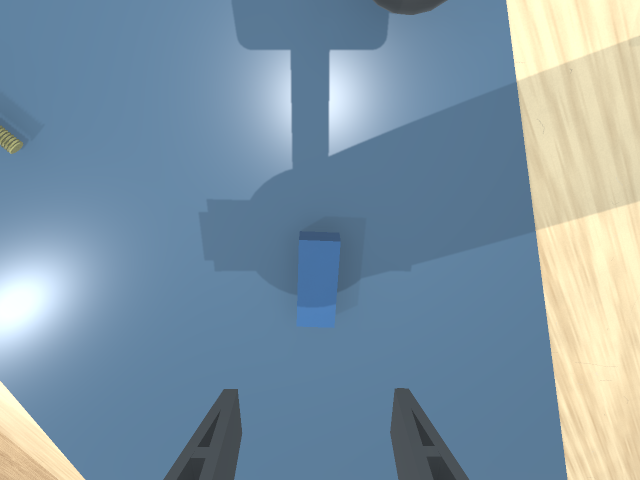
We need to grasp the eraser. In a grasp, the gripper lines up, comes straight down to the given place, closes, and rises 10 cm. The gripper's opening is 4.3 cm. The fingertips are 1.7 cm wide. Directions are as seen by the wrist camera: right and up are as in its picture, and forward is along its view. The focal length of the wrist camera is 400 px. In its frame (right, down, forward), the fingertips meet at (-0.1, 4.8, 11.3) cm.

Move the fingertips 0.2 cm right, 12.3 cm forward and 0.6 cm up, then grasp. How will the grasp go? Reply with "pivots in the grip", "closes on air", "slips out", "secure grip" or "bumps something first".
secure grip

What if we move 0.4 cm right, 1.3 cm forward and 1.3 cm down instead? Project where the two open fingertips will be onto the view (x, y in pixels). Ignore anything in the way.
(261, 435) and (397, 435)
